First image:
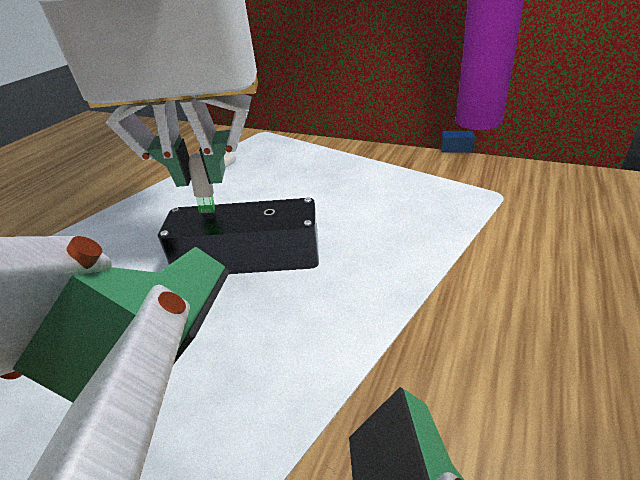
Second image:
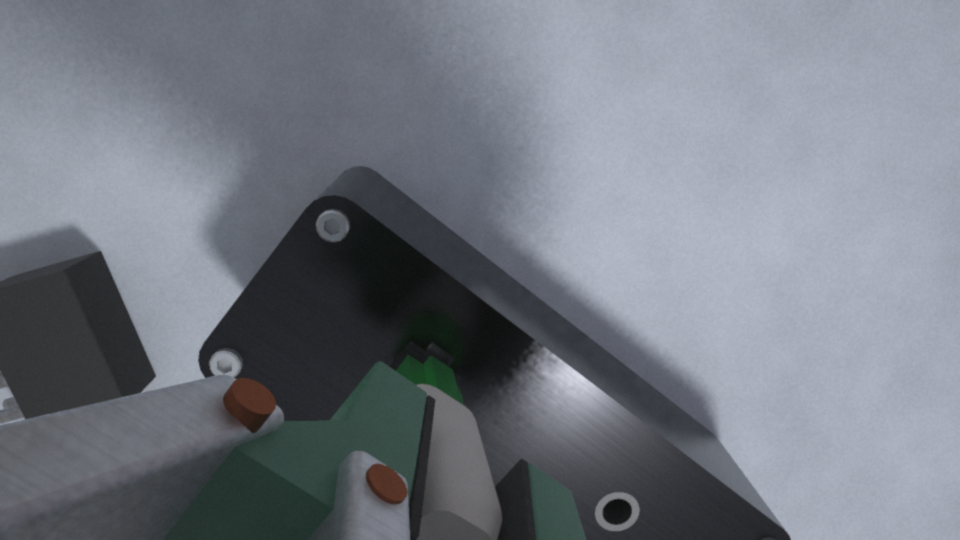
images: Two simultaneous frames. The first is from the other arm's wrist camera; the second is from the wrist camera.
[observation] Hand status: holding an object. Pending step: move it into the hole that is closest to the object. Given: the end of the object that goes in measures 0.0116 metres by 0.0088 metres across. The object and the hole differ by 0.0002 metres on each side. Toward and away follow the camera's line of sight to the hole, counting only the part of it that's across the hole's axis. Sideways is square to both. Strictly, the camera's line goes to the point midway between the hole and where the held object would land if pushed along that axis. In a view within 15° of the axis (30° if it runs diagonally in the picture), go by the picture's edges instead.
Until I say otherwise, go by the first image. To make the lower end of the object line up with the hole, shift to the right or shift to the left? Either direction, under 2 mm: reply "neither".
neither
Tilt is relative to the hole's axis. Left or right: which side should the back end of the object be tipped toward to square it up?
Left
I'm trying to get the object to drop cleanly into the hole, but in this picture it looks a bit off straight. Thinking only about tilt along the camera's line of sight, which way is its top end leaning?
Away from the camera
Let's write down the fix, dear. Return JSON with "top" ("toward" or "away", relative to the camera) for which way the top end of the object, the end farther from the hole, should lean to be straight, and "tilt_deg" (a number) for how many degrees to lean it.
{"top": "toward", "tilt_deg": 2}
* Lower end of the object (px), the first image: [207, 211]
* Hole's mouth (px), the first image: [208, 216]
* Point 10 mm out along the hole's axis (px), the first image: [205, 205]
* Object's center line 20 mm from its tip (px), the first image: [203, 188]
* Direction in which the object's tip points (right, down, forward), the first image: [0.00, 0.84, 0.55]
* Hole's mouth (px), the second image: [424, 373]
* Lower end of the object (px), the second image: [423, 385]
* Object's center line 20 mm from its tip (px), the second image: [431, 439]
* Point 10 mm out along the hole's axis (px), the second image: [422, 396]
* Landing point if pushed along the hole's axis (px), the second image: [424, 373]
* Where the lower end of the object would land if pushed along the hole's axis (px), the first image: [208, 216]
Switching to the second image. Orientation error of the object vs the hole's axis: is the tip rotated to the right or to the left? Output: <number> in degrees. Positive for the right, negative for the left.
-5
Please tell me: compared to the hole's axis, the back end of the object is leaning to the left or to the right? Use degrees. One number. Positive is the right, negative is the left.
5
